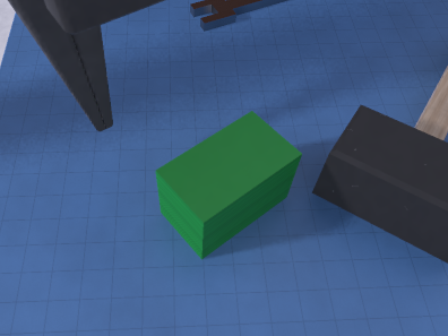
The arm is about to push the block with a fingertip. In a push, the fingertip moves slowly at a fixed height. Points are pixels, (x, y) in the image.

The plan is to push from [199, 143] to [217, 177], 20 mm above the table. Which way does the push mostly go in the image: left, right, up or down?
down

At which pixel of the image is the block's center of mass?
[227, 185]

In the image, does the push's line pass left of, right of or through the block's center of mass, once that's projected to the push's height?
Through it

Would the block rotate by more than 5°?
No.
